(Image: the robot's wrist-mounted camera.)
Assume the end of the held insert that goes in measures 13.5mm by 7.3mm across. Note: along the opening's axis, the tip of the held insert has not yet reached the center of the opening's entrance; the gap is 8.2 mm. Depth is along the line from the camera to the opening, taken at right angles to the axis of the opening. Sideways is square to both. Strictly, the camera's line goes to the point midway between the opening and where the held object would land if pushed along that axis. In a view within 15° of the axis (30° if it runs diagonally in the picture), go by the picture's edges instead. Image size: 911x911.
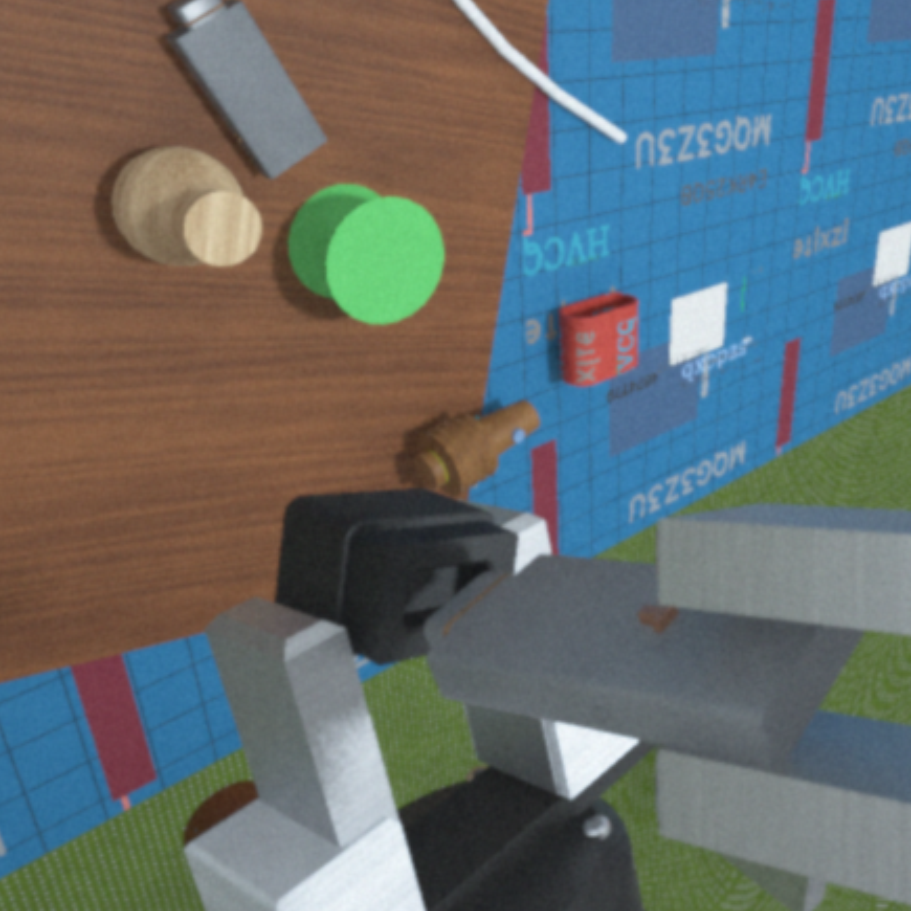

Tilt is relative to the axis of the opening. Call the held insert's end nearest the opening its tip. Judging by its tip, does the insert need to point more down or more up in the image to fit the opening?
up
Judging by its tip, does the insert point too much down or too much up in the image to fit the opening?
down
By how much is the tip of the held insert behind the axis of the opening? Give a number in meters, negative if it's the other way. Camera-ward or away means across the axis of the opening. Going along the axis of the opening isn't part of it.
-0.0037
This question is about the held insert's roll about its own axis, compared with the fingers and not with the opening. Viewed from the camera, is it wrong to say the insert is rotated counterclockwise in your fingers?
No
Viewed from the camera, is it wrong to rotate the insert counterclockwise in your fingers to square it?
Yes
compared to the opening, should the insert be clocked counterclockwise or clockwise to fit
clockwise
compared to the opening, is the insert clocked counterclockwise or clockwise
counterclockwise
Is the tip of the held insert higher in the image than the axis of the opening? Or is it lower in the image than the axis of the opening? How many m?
0.0020 m lower
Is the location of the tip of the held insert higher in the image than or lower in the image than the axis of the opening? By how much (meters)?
0.0020 m lower
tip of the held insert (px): [463, 617]
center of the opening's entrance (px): [451, 595]
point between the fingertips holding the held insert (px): [701, 654]
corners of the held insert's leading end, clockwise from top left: [420, 624], [486, 569], [502, 609], [439, 667]
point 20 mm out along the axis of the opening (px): [545, 638]
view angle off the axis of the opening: 43°
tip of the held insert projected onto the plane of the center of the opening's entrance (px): [426, 599]
